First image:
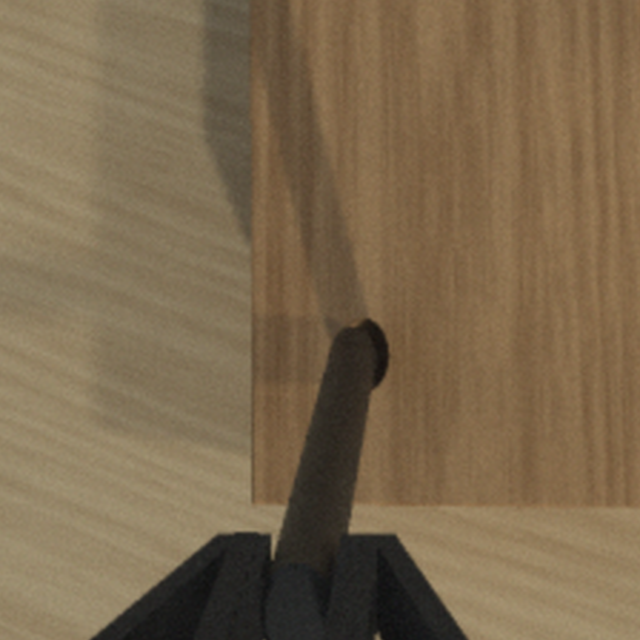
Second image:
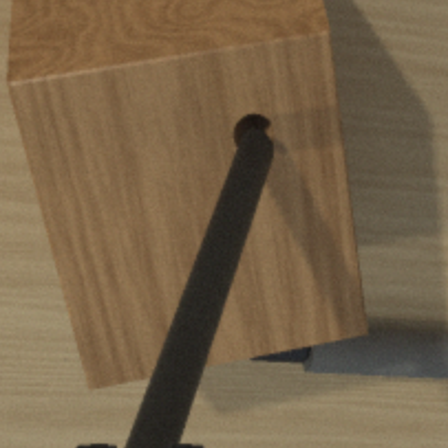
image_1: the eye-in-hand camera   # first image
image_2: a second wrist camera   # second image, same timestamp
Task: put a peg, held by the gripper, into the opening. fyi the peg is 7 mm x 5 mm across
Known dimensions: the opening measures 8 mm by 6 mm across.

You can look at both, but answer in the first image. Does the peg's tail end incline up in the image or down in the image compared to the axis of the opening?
Down
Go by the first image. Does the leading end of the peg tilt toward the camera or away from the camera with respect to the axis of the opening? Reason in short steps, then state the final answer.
Leading end at (352, 358)
50 mm back along its center line: (322, 498)
If it were straight, that would be at (171, 400)
The difference has a component of 119.5 px toward the camera
At about 11.7 px/mm, that's 119.5 / 11.7 = 10.2 mm
Its tail end leans asin(10.2 / 50) = 12° that way, so its leading end points away from the camera
=> Away
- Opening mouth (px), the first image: (362, 355)
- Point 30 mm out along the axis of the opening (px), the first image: (268, 376)
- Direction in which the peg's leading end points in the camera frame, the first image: [-0.02, -0.02, 1.00]
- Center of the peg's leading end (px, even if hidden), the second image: (257, 148)
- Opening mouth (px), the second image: (254, 135)
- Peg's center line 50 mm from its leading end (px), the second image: (181, 364)
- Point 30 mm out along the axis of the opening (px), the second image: (276, 273)
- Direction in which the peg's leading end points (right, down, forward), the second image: [0.00, -0.40, 0.92]
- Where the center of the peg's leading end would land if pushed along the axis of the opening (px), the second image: (254, 134)
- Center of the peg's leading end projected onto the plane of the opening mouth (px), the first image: (361, 356)
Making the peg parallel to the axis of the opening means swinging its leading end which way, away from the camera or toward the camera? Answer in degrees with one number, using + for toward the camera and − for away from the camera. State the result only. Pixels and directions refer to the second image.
9
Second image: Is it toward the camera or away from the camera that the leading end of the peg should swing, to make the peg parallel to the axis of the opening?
Toward
